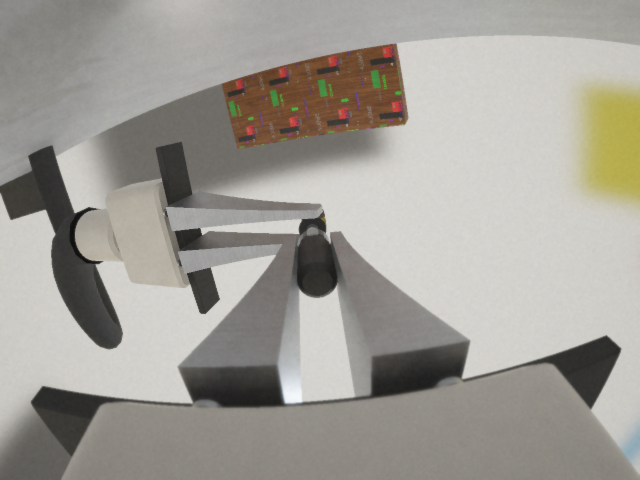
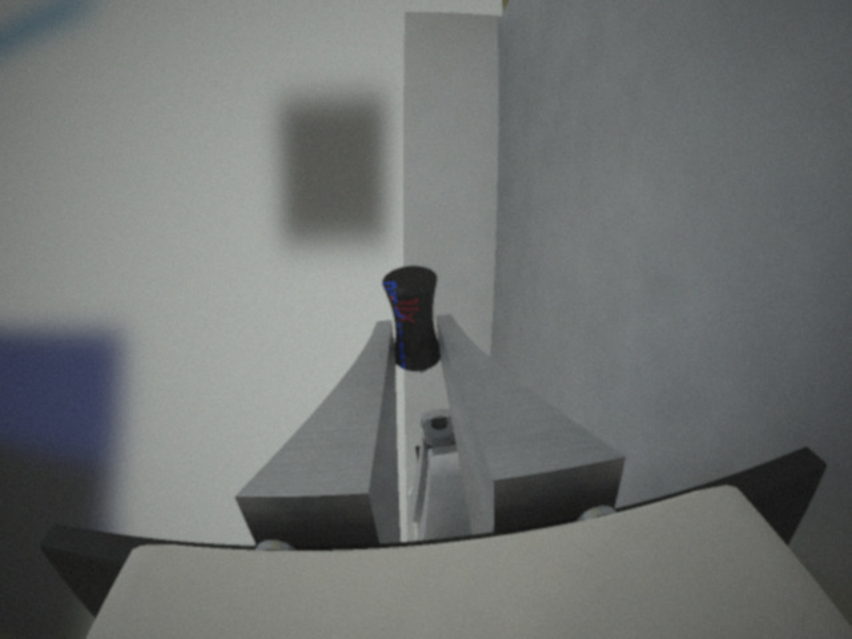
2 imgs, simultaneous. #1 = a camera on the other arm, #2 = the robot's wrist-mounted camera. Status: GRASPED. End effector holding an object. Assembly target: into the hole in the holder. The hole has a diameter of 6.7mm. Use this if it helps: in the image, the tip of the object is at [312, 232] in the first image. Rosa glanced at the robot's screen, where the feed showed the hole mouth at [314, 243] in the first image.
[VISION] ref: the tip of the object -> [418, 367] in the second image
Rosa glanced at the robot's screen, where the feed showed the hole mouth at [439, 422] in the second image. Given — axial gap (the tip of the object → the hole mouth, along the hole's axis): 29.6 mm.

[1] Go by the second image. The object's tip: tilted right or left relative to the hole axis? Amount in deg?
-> 0 deg
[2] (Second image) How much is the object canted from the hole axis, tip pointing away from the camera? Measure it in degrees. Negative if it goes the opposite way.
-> -2
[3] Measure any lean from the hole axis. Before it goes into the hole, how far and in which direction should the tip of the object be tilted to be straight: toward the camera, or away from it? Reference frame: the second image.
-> 2° away from the camera
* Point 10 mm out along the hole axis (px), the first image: [313, 235]
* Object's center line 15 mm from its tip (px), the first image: [312, 223]
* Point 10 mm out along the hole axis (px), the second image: [438, 404]
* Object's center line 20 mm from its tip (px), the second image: [413, 314]
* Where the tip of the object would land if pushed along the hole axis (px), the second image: [424, 425]
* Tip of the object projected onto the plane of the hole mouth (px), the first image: [314, 255]
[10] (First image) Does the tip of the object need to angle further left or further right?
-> Further right
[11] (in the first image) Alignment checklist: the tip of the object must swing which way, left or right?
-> right
